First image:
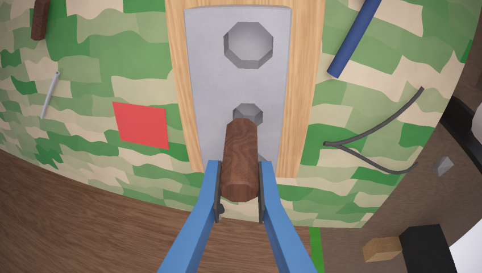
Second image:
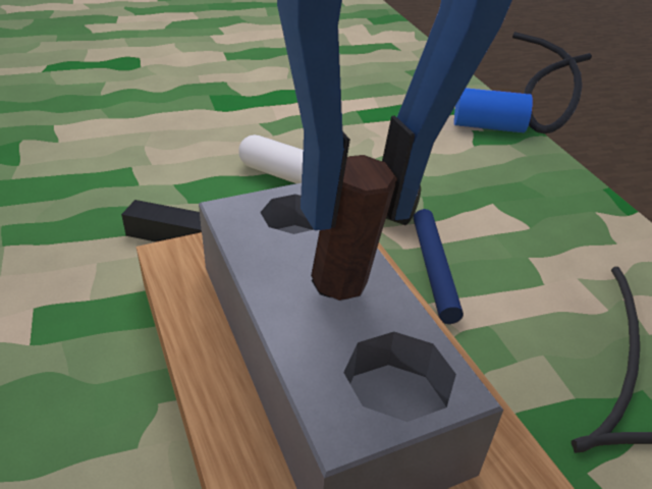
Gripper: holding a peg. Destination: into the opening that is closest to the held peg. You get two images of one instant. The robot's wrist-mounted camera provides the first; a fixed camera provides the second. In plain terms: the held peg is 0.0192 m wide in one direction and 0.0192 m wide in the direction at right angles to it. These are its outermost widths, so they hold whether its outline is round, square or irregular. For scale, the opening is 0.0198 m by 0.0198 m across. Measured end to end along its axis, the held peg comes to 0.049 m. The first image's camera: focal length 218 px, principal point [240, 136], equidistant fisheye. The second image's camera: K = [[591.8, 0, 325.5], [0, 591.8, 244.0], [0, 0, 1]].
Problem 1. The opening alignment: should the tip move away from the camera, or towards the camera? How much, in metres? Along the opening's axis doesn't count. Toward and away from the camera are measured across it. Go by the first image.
Towards, 0.006 m
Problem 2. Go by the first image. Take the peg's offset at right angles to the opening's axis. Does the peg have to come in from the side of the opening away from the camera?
Yes
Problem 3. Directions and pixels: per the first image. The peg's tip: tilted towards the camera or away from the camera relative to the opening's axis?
Towards
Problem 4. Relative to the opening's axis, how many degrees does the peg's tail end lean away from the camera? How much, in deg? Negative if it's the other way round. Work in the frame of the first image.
6.0
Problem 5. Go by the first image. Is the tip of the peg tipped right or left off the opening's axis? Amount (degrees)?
Left, 4.4 degrees
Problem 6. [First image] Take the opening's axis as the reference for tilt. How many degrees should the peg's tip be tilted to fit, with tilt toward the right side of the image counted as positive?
4.4°
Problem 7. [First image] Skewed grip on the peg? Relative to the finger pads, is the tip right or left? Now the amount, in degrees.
Right, 1.4 degrees
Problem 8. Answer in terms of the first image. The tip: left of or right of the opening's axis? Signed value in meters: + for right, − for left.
-0.003
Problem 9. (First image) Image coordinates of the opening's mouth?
[247, 116]
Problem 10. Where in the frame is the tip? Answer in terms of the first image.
[241, 128]
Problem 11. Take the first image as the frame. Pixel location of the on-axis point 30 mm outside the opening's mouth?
[243, 145]
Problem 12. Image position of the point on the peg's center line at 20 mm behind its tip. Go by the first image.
[240, 151]
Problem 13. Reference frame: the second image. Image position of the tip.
[338, 280]
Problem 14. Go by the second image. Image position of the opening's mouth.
[339, 281]
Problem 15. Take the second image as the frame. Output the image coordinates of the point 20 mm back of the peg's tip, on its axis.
[348, 240]
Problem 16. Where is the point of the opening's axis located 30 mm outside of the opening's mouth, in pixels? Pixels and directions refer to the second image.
[344, 216]
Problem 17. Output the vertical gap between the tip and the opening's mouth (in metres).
0.006 m
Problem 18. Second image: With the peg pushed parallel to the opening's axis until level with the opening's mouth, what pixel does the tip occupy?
[337, 293]
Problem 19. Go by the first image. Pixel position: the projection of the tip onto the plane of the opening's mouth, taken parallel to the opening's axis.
[242, 123]
